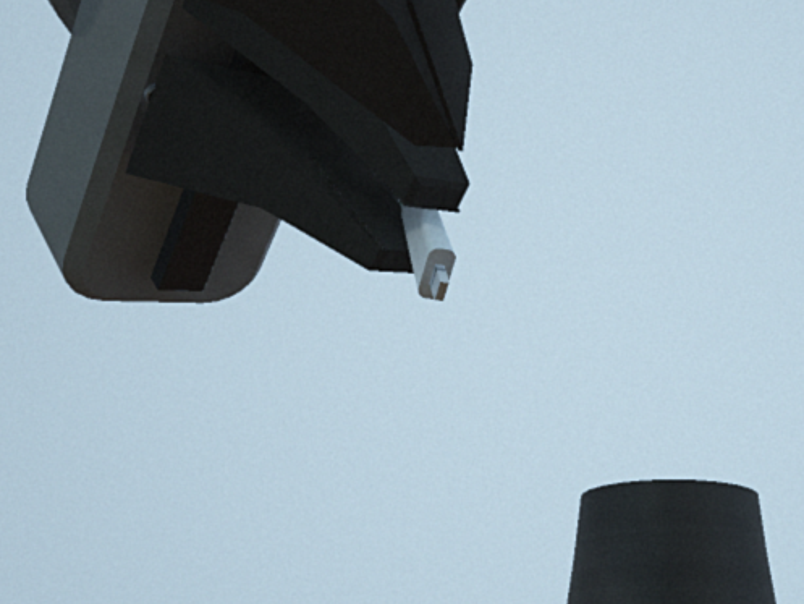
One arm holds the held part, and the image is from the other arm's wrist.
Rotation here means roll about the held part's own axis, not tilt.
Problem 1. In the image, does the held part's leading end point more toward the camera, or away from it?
toward
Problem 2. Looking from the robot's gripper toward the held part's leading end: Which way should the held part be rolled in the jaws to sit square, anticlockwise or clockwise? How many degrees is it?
10° anticlockwise
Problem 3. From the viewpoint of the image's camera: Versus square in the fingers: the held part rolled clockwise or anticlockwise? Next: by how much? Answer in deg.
10° anticlockwise
